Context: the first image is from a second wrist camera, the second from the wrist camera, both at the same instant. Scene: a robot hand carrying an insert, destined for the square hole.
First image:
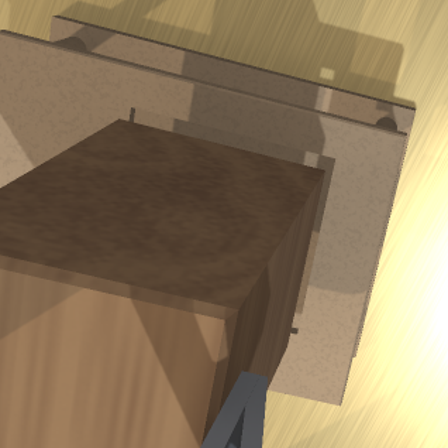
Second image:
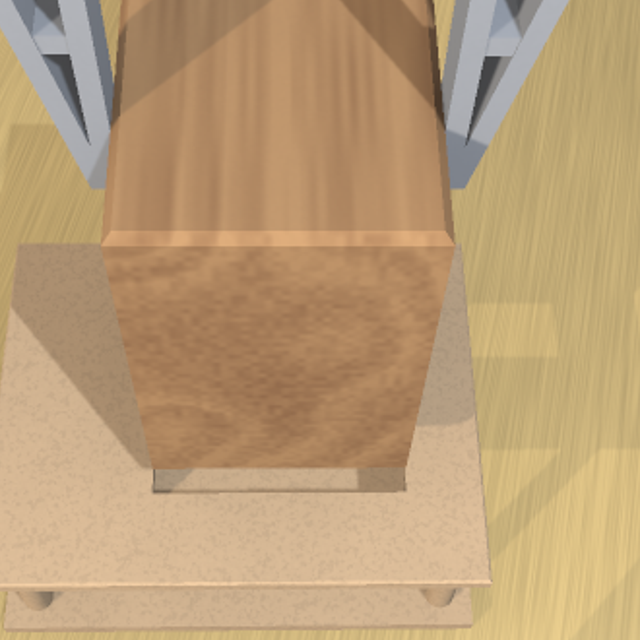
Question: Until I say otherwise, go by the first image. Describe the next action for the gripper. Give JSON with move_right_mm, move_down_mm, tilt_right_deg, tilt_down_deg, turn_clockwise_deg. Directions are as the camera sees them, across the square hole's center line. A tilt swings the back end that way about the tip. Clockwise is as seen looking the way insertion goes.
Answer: {"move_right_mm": -0.1, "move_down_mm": 0.3, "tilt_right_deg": 0, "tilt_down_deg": 0, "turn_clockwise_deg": 0}
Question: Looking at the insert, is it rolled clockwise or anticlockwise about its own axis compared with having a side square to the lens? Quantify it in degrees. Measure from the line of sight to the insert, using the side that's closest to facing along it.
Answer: 26.7° anticlockwise
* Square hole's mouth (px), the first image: (217, 226)
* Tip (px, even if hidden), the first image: (209, 235)
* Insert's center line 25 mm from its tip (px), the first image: (163, 289)
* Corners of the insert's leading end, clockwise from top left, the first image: (127, 124), (319, 172), (284, 337), (103, 296)
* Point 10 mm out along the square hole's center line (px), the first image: (202, 244)
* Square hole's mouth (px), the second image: (279, 381)
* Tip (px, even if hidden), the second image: (279, 361)
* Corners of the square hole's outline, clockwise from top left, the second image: (163, 280), (394, 279), (406, 492), (152, 493)
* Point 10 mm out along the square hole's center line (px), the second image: (279, 351)
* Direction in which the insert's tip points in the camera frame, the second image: [-0.02, 0.47, 0.88]
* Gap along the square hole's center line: 6.1 mm
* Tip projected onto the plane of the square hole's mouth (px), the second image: (279, 379)
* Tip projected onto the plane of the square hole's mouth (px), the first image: (218, 224)
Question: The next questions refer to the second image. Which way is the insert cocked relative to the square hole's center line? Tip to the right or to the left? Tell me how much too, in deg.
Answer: 0.1° right
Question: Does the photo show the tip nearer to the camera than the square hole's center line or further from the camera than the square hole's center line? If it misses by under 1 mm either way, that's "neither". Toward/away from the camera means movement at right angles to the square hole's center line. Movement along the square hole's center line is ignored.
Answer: neither
